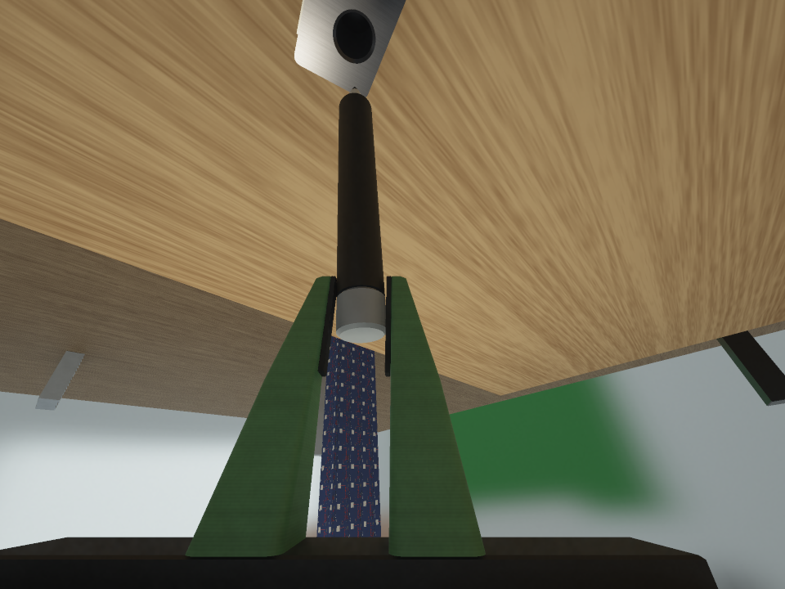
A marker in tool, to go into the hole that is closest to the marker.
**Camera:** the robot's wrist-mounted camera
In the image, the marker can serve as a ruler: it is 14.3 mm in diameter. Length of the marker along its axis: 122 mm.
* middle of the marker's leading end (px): [354, 88]
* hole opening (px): [354, 38]
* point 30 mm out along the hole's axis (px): [352, 65]
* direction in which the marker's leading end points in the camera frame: [-0.08, -0.89, 0.45]
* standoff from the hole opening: 41.8 mm
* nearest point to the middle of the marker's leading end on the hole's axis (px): [351, 77]
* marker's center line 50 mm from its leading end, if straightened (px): [350, 155]
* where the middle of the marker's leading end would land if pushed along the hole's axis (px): [357, 48]
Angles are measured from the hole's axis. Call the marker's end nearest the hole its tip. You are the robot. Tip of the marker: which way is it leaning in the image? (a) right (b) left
b
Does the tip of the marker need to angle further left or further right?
Further right
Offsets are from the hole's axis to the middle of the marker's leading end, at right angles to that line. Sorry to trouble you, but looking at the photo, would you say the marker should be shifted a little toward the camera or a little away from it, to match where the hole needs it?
toward
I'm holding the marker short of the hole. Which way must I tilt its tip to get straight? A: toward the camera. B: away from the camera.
B
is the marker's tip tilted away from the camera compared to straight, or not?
no
